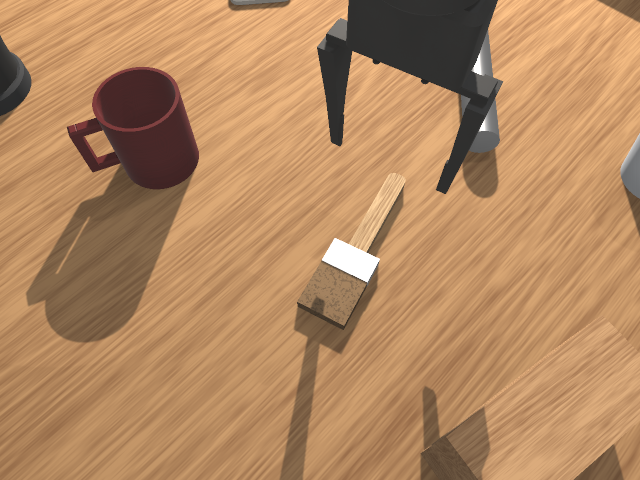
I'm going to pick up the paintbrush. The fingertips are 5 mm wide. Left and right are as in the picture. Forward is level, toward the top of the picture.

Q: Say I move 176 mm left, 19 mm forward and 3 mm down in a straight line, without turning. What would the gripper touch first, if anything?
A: The mug
